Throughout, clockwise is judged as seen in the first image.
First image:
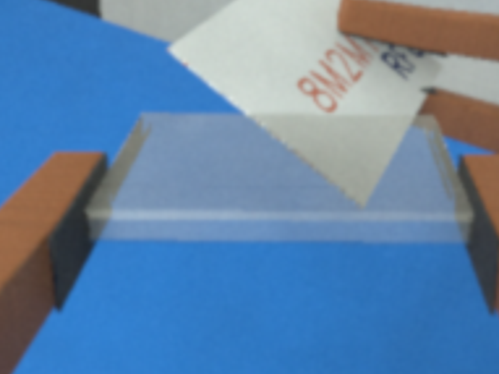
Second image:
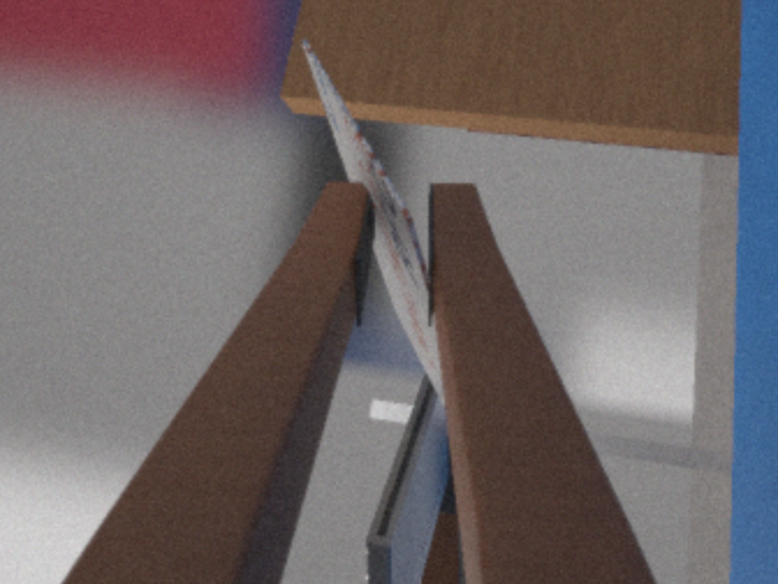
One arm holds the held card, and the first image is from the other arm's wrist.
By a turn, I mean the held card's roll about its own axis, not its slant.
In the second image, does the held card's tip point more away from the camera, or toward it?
Away

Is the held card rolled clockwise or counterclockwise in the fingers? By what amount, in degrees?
23.8° clockwise

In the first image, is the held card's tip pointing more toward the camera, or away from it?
Toward

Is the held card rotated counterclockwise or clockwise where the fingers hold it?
Clockwise
